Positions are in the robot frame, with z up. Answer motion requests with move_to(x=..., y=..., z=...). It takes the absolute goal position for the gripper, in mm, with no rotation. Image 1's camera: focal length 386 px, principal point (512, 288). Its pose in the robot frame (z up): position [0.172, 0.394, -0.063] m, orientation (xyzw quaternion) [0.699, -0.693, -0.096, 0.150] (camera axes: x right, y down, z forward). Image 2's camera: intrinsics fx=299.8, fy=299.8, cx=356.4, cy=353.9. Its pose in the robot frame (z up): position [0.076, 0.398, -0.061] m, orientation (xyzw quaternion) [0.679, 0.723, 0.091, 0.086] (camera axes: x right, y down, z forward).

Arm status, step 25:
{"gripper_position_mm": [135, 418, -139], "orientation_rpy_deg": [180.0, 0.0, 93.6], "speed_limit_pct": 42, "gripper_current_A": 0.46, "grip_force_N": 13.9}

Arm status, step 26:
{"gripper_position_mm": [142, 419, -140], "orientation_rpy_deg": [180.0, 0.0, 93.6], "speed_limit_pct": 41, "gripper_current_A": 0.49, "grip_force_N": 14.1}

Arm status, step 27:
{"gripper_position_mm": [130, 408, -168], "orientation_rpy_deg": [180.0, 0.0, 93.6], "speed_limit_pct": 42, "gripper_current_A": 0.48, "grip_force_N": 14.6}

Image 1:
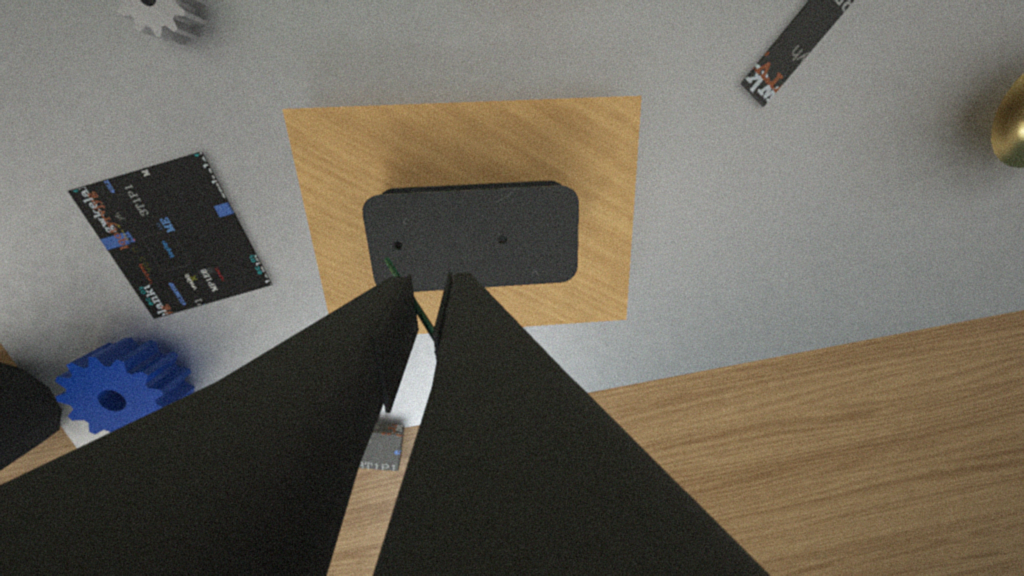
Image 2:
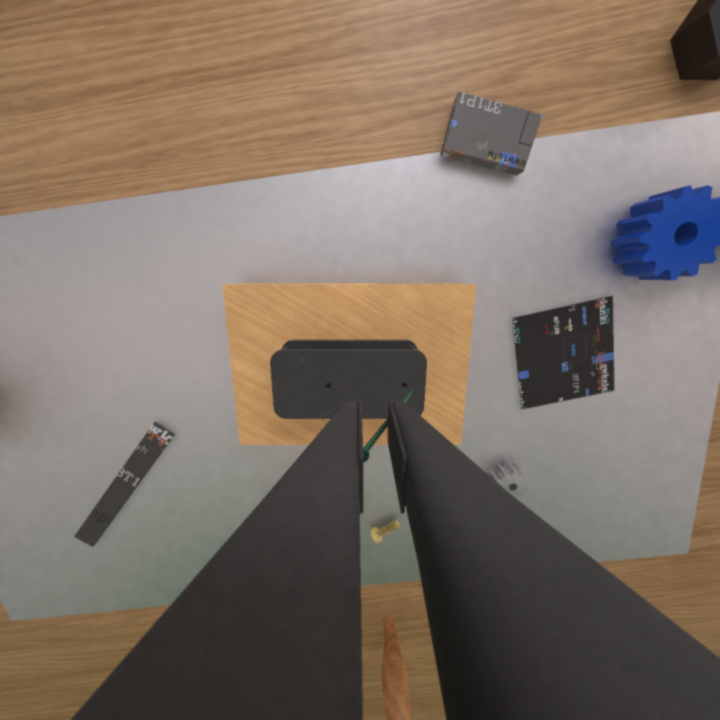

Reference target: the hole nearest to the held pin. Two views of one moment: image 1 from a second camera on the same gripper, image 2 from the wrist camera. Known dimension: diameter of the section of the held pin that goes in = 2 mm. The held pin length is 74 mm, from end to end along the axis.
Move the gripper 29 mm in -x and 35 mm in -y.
move_to(x=101, y=373, z=-168)

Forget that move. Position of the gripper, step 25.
[135, 418, -139]

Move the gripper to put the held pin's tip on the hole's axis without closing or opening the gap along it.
move_to(x=132, y=405, z=-168)
